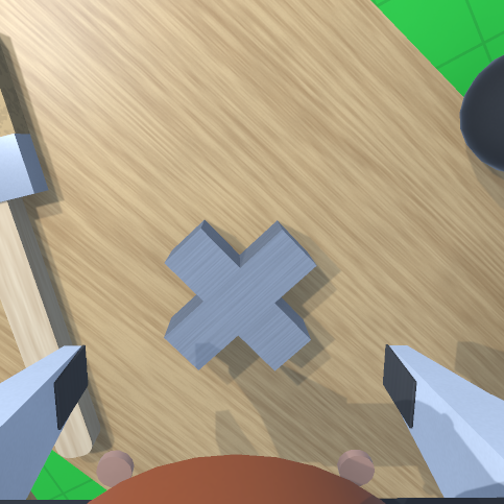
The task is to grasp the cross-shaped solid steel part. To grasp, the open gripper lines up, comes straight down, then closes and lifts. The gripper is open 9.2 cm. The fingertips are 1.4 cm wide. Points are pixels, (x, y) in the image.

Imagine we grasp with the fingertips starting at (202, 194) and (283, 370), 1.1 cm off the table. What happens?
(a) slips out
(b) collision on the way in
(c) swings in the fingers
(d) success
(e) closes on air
d
